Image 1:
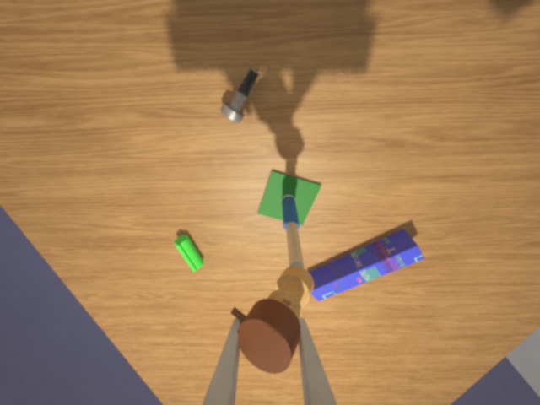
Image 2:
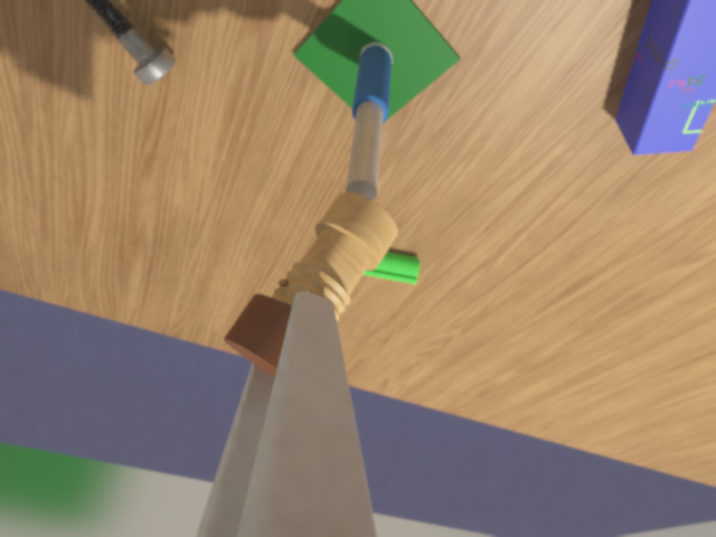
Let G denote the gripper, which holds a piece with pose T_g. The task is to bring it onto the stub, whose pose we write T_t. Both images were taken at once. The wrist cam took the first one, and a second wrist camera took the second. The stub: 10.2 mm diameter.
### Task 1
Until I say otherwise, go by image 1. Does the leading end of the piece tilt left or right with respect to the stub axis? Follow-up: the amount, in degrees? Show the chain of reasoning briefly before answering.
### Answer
Leading end at (297, 281)
50 mm back along its center line: (265, 340)
If it were straight, that would be at (308, 372)
The difference has a component of 37.7 px left
At about 2.21 px/mm, that's 37.7 / 2.21 = 17.1 mm
Its tail end leans asin(17.1 / 50) = 20° that way, so its leading end points right
=> right, 20°
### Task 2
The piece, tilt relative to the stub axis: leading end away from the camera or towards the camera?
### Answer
away
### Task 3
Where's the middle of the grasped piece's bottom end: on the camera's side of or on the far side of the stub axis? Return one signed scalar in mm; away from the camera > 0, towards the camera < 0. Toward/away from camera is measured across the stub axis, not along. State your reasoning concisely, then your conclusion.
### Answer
Image 1: leading end at (297, 281), stub at (296, 266)
Image 2: leading end at (366, 216), stub at (361, 192)
Let g be the gap along the axis, d the offset away from image 1's camera, and s the offset to the right in image 1
s ≈ -0.6 mm
In image 1 it looks 8.9 mm out along the axis: 0.75 g + 0.66 d = 8.9
In image 2 it looks 2.6 mm across the axis (right is positive): 0.97 d + 0.24 s = 2.6
Solving: g = 9.4 mm, d = 2.8 mm
=> 2.8
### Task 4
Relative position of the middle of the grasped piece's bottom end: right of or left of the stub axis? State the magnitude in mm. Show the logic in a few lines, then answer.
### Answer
Leading end at (297, 281), stub at (296, 266)
Gap along the axis ≈ 9.4 mm
Pushed straight on, it lands at (296, 269)
Its miss has a component of 0.9 px left
Scale that way ≈ 1.44 px/mm
Offset = 0.9 / 1.44 = 0.6 mm
=> left, 0.6 mm
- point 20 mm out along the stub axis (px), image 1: (299, 292)
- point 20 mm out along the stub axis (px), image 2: (356, 238)
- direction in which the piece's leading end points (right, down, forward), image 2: [0.51, -0.77, 0.39]
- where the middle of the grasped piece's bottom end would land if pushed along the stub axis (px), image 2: (368, 196)
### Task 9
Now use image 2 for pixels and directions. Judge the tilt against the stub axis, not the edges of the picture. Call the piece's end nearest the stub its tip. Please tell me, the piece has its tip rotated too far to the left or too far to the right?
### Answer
Too far to the right.
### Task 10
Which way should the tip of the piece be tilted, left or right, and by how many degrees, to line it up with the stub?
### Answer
Left, 25 degrees
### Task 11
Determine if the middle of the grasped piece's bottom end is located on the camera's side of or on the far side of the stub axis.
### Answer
far side
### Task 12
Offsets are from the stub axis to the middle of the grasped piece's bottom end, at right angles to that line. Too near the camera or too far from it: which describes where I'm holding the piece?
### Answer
Too far from it.
